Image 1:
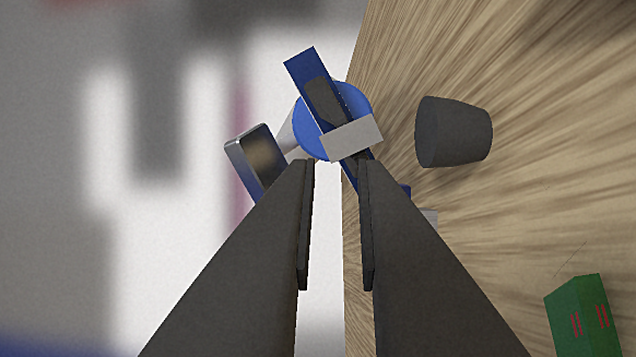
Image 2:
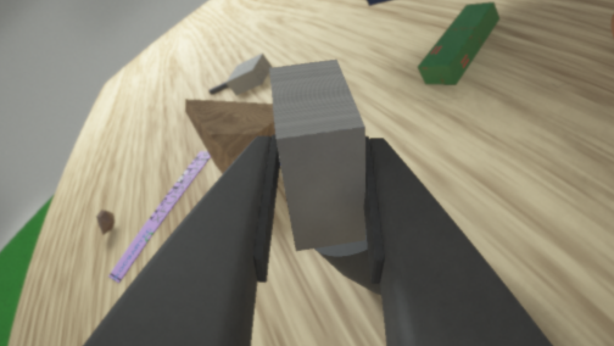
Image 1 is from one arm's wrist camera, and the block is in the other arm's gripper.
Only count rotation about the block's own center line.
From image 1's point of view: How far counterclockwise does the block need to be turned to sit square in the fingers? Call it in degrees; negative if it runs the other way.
5
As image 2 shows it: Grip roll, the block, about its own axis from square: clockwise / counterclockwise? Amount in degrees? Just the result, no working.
counterclockwise, 5 deg
